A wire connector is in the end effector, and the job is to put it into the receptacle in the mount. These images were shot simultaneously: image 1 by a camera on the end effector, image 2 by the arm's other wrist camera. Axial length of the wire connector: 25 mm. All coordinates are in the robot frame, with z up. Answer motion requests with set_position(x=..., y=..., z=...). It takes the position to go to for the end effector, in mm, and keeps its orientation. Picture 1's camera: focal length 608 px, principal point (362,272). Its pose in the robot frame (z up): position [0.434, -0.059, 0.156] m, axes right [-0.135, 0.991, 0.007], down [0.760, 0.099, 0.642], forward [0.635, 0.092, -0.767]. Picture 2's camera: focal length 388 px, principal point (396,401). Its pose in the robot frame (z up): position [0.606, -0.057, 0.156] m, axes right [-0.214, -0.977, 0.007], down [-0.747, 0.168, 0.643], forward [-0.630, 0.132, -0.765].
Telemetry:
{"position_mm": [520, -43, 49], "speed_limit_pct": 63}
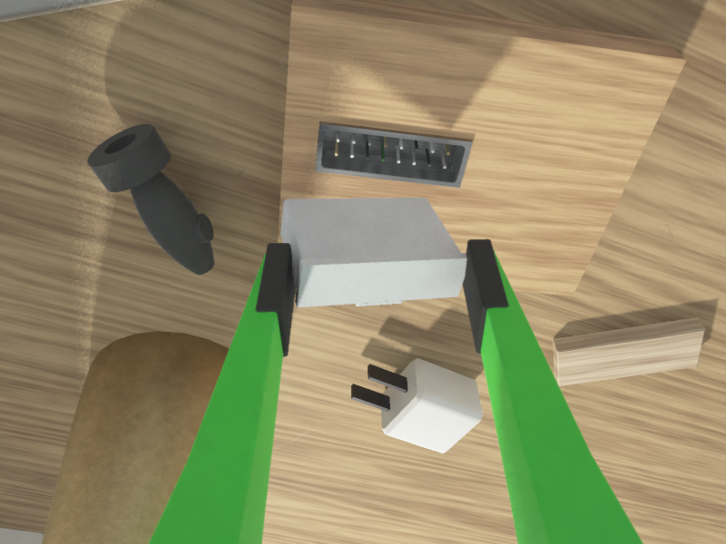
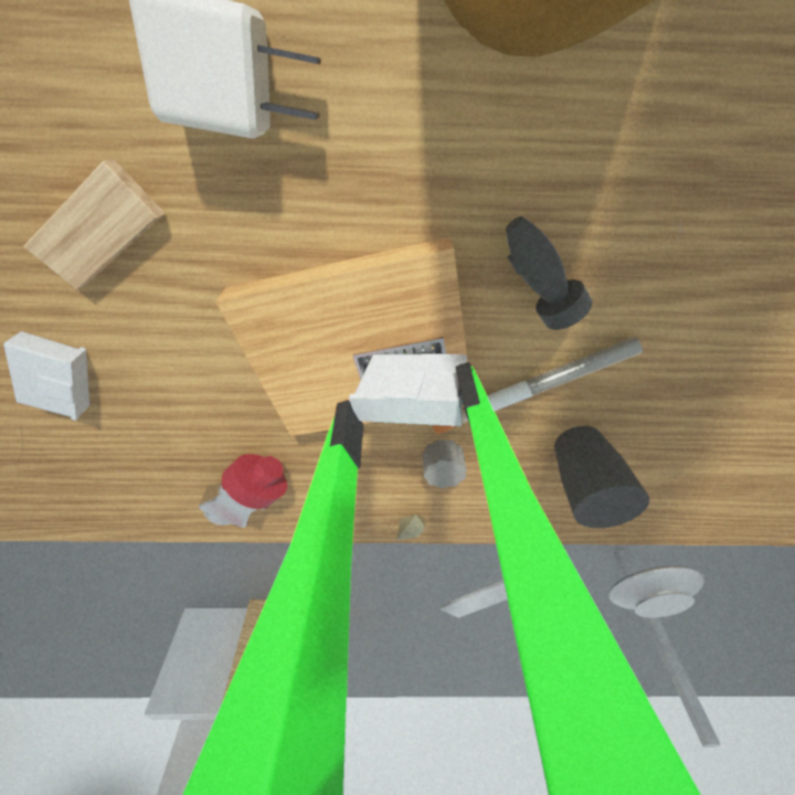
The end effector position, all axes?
[520, -43, 49]

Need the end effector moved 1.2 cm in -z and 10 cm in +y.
set_position(x=520, y=57, z=37)

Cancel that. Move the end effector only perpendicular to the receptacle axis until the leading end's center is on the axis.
set_position(x=512, y=-34, z=49)
